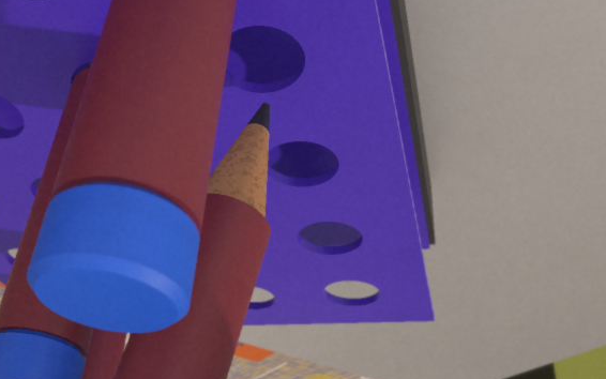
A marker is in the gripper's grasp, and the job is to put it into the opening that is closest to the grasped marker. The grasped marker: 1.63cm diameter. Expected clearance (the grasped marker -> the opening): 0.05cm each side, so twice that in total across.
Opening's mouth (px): (259, 61)
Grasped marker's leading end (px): (266, 105)
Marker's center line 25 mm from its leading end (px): (230, 206)
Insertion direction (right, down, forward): [0.15, -0.84, 0.52]
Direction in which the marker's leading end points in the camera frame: [0.32, -0.81, 0.49]
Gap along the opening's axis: 5 mm
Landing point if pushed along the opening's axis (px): (268, 86)
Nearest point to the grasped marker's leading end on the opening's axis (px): (257, 81)
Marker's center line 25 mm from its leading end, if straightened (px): (255, 211)
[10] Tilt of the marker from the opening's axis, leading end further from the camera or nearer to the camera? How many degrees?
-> 0°
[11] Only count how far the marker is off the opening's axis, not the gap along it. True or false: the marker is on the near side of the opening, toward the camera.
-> False
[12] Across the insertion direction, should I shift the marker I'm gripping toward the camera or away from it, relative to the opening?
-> I should shift it toward the camera.
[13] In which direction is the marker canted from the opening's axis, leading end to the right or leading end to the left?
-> Right
